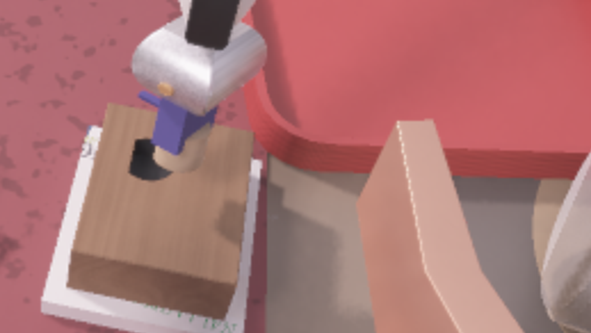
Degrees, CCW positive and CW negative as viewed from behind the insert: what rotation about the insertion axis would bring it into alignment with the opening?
28°
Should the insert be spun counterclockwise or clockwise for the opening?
Counterclockwise
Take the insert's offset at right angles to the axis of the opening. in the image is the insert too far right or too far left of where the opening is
too far right
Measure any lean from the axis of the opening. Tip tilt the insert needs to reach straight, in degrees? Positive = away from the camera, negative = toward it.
+13°
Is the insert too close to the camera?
Yes.
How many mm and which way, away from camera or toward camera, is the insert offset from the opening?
8 mm toward the camera.
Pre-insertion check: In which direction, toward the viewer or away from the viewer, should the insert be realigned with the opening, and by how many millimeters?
Away from the viewer, 8 mm
